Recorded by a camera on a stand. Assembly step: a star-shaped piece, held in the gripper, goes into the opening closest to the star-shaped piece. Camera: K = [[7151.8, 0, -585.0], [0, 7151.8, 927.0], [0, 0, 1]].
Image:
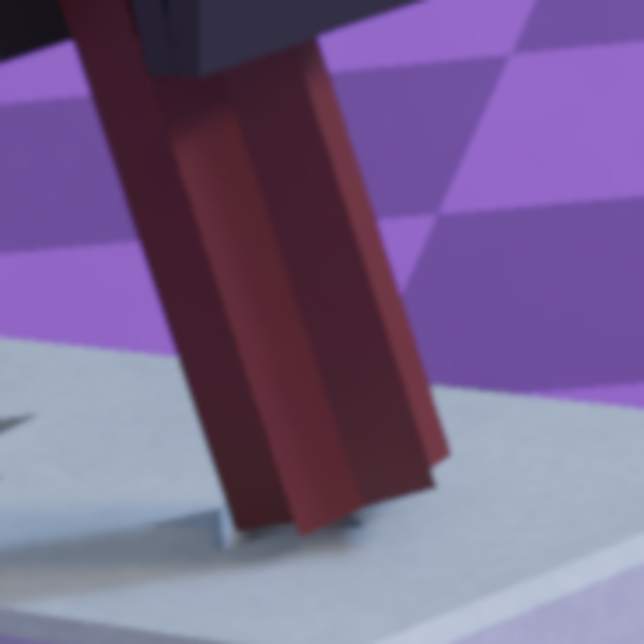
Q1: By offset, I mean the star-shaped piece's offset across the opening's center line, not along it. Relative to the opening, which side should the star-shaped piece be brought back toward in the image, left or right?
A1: Left
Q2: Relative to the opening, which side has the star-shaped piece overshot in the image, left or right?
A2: Right
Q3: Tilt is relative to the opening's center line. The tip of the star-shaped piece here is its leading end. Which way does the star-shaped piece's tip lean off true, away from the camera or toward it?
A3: Toward
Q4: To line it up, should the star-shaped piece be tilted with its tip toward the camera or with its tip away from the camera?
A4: Tilt it 4° with its tip away from the camera.
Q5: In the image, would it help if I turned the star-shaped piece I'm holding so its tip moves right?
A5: No
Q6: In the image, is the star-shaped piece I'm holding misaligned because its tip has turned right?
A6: Yes
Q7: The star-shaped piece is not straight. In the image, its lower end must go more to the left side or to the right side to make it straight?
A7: left
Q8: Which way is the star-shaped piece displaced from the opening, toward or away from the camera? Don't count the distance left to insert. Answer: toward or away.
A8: toward
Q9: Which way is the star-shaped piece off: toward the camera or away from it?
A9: Toward the camera, 3.3 mm.
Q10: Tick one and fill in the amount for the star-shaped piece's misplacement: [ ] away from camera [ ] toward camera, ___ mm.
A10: Toward camera, 3.3 mm
